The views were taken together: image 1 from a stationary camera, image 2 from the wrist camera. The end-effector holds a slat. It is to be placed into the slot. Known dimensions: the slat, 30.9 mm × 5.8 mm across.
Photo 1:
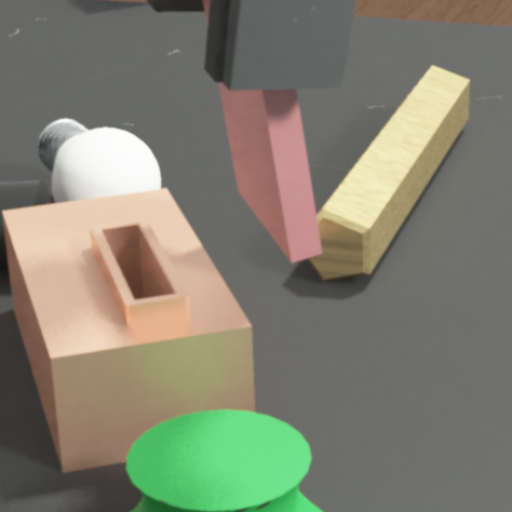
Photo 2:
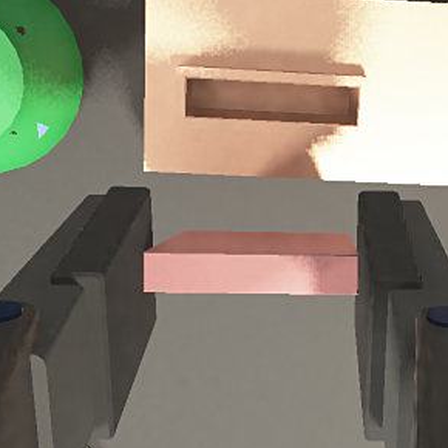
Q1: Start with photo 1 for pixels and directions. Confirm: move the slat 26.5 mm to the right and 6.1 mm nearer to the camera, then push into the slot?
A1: Not yet. That move goes the wrong way. Swing the slat's rear end 7° to the right and 5° further from the camera, pivoting on its leading end. Shift the slat 26.5 mm to the left and 6.1 mm nearer to the camera. Then push it straight in.
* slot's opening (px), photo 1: (136, 258)
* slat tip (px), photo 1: (278, 222)
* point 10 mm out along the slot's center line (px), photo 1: (132, 208)
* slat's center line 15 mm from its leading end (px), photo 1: (266, 150)
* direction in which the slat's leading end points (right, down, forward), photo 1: [0.18, 0.85, 0.50]
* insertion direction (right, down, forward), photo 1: [0.05, 0.90, 0.43]
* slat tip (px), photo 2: (266, 246)
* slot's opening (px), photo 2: (272, 102)
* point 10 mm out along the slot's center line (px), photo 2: (273, 107)
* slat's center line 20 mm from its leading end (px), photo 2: (261, 256)
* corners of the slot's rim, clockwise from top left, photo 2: (185, 77), (359, 87), (356, 125), (185, 116)
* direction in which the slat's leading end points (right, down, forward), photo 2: [-0.04, -0.10, 0.99]
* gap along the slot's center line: 3.2 mm
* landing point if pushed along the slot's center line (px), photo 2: (266, 243)
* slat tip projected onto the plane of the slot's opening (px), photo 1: (279, 237)
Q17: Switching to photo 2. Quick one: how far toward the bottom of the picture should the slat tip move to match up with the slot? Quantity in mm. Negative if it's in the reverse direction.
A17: -27.1
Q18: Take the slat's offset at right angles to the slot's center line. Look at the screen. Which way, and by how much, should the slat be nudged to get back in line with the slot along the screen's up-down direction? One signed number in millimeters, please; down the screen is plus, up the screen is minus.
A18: -27.1 mm
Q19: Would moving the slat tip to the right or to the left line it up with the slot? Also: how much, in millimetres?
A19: right, 1.8 mm
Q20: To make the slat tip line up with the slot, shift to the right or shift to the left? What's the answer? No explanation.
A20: right
